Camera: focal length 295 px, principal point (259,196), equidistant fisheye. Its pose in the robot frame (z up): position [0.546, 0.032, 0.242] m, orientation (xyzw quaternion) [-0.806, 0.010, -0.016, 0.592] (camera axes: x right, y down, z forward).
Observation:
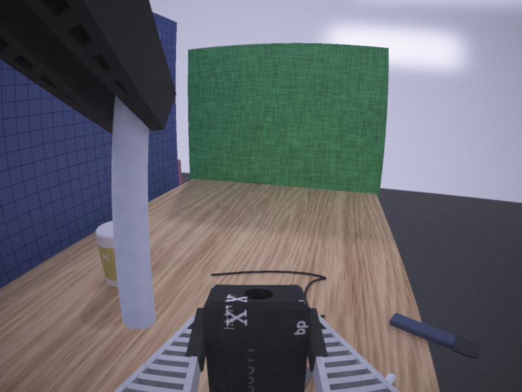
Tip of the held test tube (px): (139,322)
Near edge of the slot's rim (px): (261,299)
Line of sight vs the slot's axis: 68°
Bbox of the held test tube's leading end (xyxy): [124, 315, 154, 329]
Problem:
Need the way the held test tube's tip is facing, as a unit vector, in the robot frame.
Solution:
[0.00, -0.25, -0.97]
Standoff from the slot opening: 0.1 mm
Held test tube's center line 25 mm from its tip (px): (131,234)
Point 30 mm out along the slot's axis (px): (258,208)
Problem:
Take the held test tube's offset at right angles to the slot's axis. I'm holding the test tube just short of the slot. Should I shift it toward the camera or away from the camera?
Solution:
I should shift it away from the camera.
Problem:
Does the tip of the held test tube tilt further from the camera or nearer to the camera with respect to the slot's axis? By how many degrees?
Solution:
0°
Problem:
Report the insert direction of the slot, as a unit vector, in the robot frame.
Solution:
[0.00, -0.25, -0.97]
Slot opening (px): (258,293)
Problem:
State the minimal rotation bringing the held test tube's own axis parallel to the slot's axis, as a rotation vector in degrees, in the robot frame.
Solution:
[0, 0, 0]
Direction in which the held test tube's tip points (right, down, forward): [0.00, 1.00, 0.05]
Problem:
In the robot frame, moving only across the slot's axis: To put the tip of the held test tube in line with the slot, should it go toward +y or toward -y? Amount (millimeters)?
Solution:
24.5 mm +y
